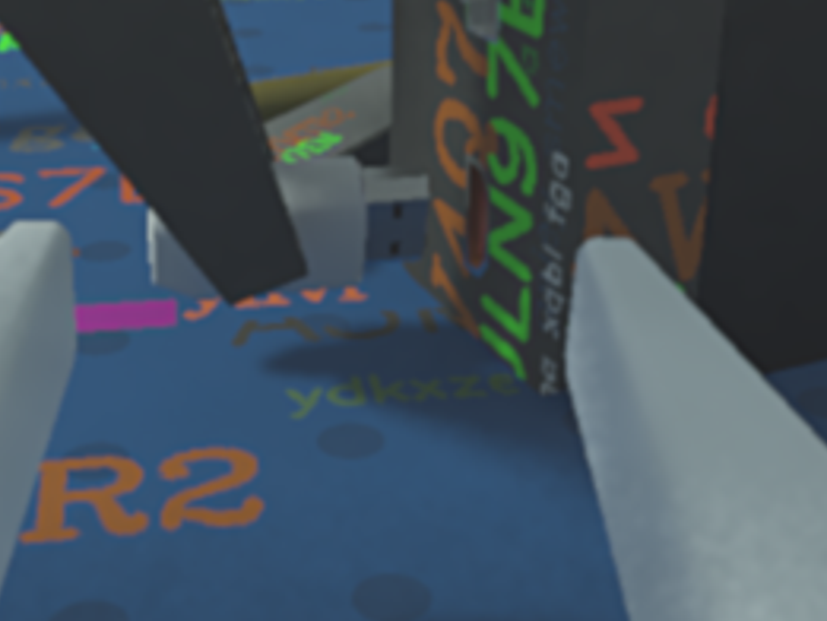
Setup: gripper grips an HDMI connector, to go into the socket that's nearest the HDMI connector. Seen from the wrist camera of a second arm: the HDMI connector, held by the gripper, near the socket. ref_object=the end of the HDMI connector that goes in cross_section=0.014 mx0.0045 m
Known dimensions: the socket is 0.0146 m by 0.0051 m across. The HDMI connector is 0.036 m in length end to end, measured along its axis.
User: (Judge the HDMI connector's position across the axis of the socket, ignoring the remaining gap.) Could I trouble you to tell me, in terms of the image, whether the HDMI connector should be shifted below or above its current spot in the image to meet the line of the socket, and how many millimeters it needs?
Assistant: Below, 2 mm
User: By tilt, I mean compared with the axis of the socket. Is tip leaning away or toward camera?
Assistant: toward
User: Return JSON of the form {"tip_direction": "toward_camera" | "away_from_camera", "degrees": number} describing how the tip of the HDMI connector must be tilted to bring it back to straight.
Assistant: {"tip_direction": "away_from_camera", "degrees": 10.4}
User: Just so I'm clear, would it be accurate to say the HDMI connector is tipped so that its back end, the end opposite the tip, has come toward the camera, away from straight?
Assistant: No
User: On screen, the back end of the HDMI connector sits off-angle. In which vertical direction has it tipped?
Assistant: Up
